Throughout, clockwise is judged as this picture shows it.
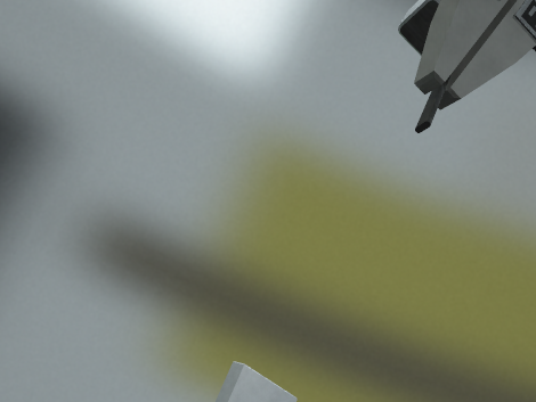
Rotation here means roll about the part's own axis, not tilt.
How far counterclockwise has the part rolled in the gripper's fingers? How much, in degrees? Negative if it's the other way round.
-6
